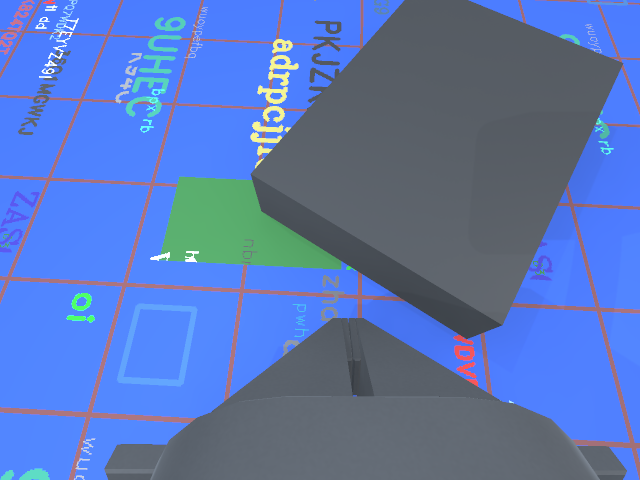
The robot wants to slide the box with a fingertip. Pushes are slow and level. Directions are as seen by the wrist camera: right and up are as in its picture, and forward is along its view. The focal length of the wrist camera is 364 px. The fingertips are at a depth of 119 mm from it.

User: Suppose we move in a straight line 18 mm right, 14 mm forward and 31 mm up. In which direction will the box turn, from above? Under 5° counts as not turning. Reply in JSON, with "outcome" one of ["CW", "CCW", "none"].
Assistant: {"outcome": "none"}

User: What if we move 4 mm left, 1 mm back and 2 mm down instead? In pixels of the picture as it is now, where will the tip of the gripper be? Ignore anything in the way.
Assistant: (335, 342)
